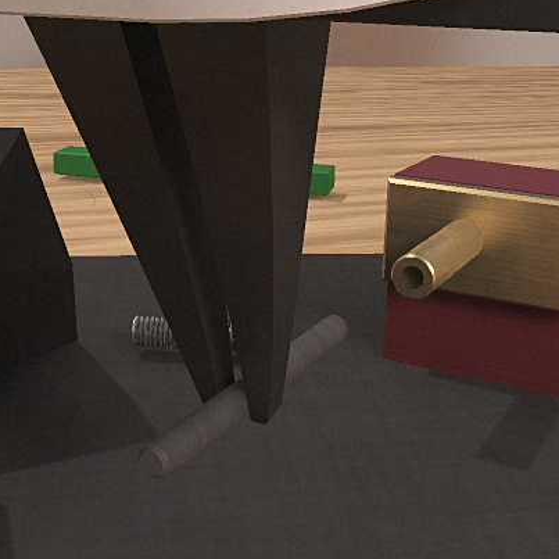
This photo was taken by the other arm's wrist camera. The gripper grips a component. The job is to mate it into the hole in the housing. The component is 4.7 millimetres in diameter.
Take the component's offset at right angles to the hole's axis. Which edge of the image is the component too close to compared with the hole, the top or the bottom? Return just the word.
top
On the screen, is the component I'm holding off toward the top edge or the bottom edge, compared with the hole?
top
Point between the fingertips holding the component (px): [243, 410]
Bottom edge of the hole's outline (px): [412, 289]
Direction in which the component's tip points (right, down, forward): [0.44, -0.24, 0.87]
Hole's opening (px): [412, 277]
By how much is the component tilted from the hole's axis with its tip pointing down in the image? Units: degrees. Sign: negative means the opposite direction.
0
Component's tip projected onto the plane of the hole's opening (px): [412, 270]
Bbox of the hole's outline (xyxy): [400, 265, 423, 289]
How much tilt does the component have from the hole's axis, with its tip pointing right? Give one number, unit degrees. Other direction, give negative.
0
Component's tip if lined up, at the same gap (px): [336, 335]
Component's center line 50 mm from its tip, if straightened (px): [178, 443]
